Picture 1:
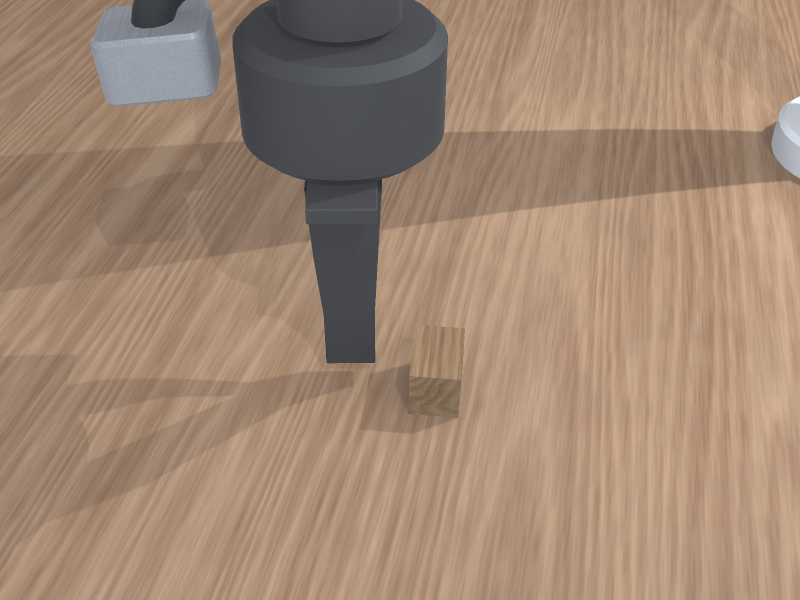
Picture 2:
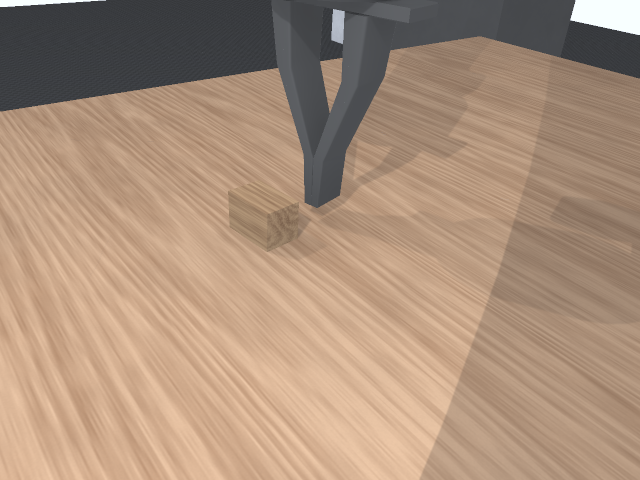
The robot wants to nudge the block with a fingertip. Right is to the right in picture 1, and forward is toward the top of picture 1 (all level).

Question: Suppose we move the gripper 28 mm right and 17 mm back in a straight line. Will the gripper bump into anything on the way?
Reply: Yes
